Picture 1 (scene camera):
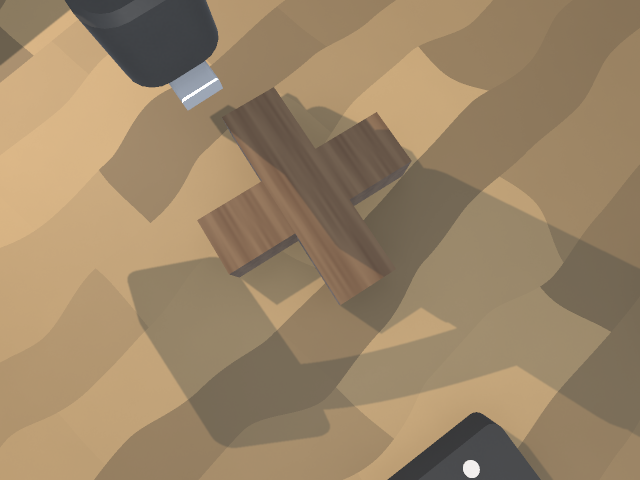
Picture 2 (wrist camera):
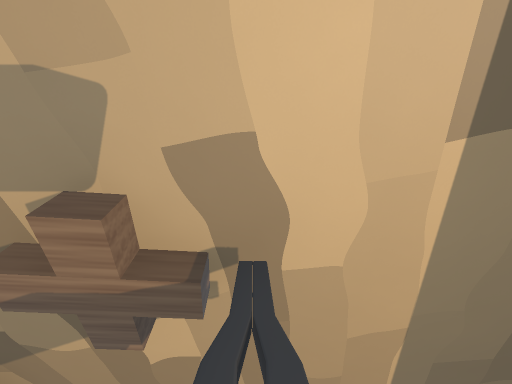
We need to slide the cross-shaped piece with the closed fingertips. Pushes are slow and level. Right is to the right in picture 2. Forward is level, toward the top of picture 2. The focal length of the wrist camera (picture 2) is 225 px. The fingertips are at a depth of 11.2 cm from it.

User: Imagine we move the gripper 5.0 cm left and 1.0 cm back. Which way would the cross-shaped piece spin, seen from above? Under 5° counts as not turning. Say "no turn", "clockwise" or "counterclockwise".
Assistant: no turn

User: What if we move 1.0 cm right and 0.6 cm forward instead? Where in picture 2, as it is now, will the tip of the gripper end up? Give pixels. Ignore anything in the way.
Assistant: (272, 261)
